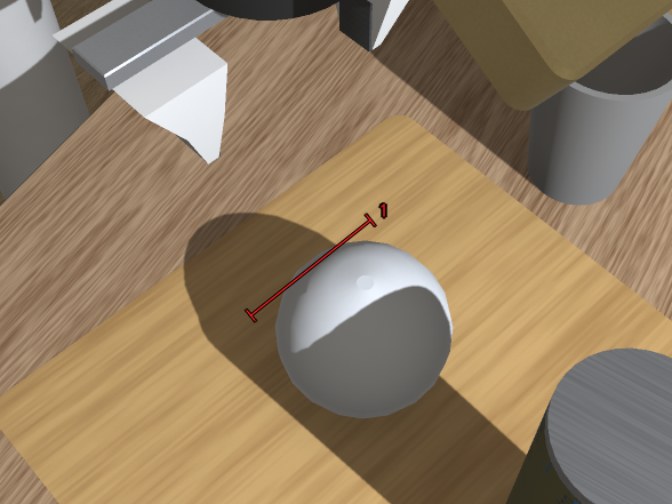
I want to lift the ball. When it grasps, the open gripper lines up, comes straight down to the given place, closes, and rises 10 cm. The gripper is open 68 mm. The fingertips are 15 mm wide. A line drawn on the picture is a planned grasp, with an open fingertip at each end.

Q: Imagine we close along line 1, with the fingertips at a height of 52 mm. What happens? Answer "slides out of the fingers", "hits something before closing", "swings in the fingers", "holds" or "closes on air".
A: slides out of the fingers
